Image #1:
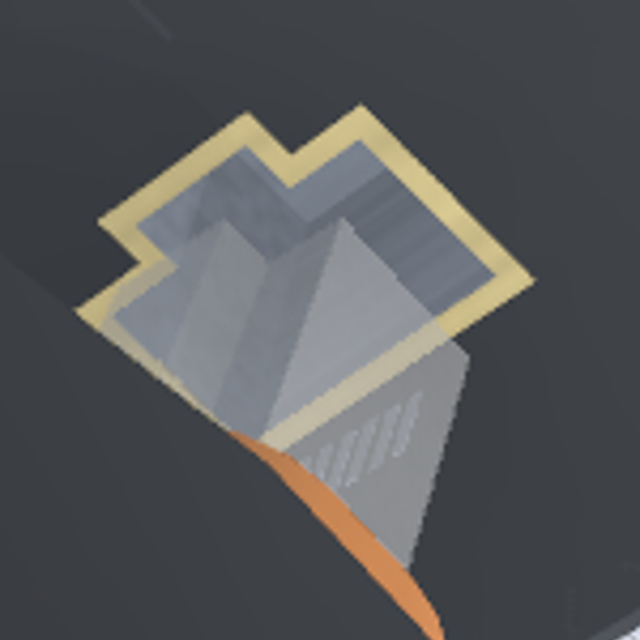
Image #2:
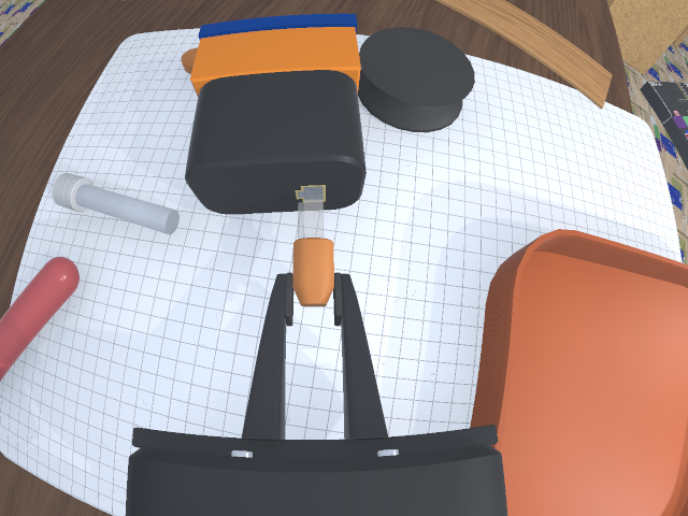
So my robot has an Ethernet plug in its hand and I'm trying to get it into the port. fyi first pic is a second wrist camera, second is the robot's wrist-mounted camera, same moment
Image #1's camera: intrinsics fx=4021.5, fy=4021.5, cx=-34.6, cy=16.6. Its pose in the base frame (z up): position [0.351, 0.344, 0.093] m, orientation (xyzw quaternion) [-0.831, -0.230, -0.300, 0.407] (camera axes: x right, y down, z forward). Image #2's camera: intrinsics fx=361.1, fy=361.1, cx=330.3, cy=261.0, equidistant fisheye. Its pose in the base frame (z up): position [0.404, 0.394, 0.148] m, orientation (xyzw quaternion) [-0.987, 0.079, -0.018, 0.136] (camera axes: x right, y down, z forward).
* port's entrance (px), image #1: (301, 295)
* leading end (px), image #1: (278, 364)
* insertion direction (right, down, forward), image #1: [0.22, -0.49, 0.85]
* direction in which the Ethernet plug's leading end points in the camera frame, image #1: [0.27, -0.48, 0.84]
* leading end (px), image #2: (313, 204)
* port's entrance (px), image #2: (313, 194)
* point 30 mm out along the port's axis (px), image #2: (316, 272)
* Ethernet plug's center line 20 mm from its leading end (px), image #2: (313, 257)
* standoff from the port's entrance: 4.4 mm
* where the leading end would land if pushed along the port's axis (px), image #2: (313, 194)
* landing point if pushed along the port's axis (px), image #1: (298, 293)
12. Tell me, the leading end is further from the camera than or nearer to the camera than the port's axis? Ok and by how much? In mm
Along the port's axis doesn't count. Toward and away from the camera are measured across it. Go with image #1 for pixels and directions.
0.1 mm nearer
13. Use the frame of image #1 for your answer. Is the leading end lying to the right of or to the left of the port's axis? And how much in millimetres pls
0.1 mm left
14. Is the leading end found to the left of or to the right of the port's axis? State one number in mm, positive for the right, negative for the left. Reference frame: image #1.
-0.1
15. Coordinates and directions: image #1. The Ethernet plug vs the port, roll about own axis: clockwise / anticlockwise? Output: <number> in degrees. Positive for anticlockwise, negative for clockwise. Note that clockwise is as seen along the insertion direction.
-2
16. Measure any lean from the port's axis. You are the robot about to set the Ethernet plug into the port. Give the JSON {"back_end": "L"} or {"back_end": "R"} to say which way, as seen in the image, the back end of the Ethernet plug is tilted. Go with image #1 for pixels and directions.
{"back_end": "L"}
